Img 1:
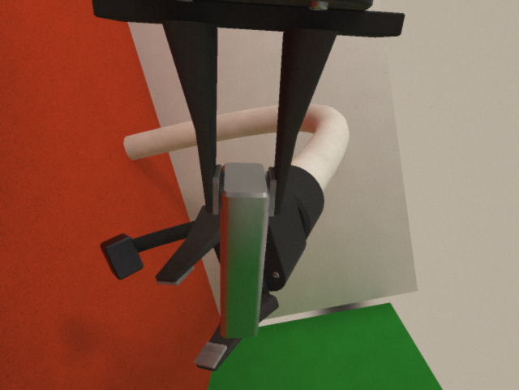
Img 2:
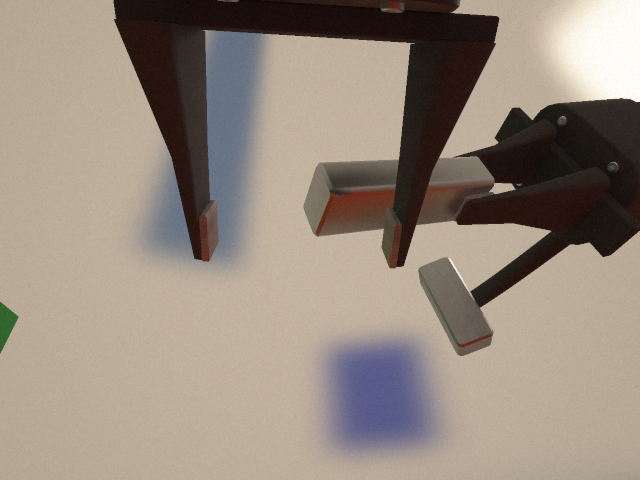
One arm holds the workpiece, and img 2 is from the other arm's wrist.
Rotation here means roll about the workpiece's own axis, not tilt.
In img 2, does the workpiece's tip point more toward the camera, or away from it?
Toward
